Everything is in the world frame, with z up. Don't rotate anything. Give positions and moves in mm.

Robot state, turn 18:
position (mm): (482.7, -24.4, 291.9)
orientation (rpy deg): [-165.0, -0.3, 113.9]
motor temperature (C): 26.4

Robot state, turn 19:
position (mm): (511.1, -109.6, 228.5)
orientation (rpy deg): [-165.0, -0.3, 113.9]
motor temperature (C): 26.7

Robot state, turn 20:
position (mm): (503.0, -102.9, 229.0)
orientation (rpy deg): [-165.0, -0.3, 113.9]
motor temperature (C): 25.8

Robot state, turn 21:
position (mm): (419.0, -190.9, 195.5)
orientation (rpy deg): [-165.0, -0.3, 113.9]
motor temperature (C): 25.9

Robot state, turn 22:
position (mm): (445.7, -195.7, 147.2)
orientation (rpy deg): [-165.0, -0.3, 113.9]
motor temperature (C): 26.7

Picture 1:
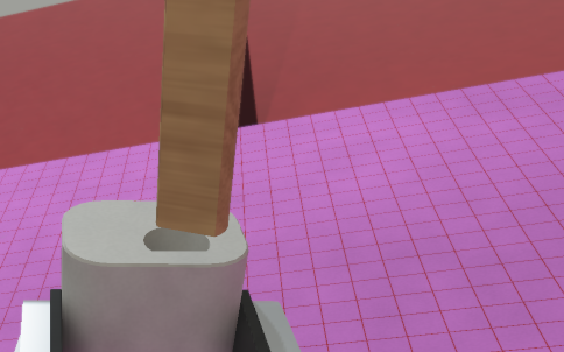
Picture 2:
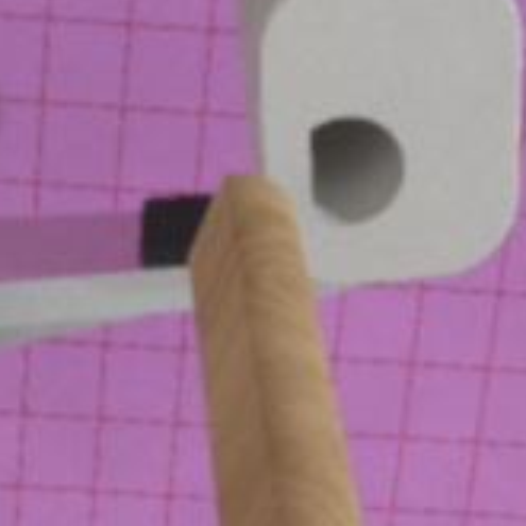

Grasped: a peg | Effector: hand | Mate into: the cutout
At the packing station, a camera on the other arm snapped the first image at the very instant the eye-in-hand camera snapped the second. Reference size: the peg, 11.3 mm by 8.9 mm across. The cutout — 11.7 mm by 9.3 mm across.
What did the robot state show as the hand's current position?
(445.7, -195.7, 147.2)
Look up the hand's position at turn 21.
(419.0, -190.9, 195.5)
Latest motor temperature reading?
26.7 C
